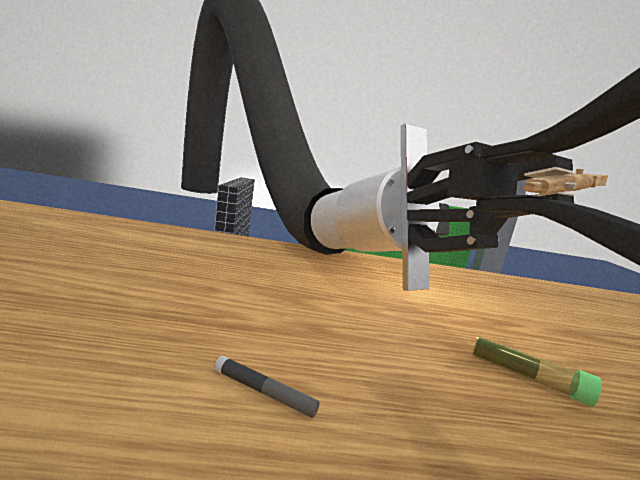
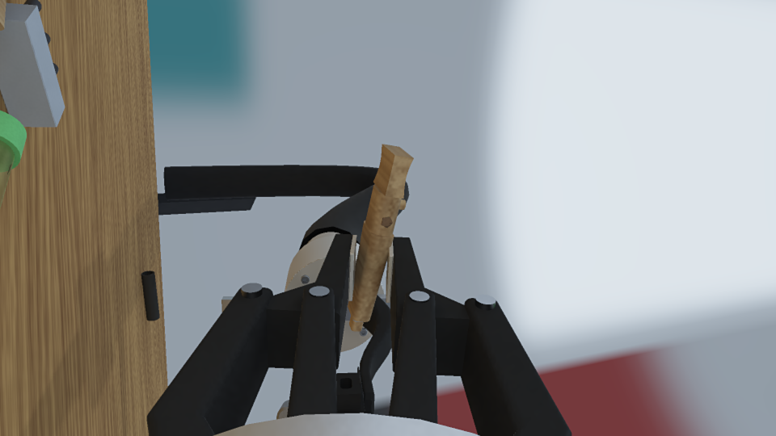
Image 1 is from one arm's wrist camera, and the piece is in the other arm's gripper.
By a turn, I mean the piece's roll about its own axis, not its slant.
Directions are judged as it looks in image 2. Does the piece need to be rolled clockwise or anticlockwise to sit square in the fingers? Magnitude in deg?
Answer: Clockwise, 17°
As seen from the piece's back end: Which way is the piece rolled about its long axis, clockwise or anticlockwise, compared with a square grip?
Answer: Anticlockwise
